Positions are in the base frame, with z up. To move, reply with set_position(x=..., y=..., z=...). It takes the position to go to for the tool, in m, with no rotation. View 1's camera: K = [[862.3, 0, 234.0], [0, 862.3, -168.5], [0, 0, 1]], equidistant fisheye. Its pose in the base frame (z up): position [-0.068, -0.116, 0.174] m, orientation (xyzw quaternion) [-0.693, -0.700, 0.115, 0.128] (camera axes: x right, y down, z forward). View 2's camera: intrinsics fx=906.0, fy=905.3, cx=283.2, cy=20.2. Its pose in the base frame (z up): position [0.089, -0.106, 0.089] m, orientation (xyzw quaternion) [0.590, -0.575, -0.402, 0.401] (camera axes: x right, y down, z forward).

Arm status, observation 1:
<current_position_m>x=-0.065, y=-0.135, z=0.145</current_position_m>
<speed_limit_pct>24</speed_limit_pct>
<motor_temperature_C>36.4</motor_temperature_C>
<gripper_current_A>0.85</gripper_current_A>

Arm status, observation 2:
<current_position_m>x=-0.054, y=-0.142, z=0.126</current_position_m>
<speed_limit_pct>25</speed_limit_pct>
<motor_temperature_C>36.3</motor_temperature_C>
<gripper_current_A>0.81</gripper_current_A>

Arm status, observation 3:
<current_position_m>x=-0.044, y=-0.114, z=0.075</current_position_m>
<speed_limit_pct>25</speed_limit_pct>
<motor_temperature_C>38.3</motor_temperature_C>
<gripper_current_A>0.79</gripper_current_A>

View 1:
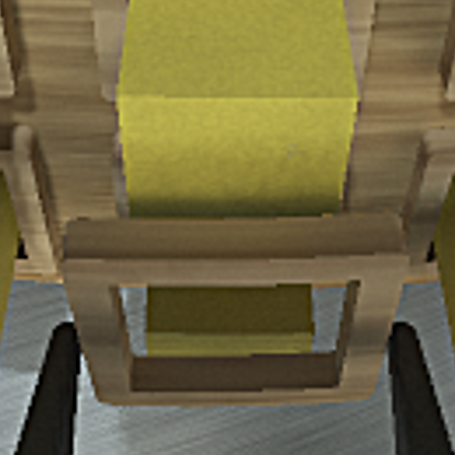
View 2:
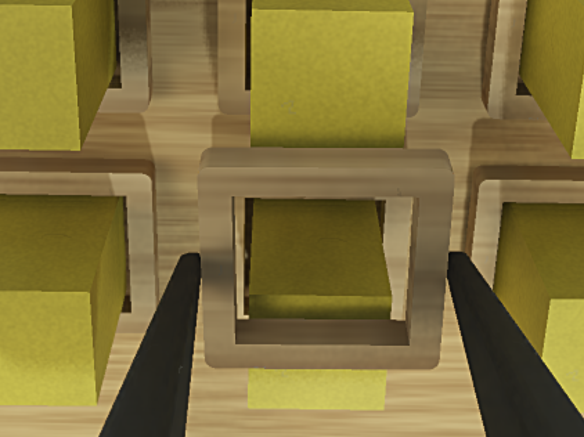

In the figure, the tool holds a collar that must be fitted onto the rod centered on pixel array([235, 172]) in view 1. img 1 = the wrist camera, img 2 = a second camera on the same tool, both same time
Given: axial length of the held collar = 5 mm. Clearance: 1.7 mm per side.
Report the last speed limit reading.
25%
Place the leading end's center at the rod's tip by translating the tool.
set_position(x=-0.061, y=-0.114, z=0.089)
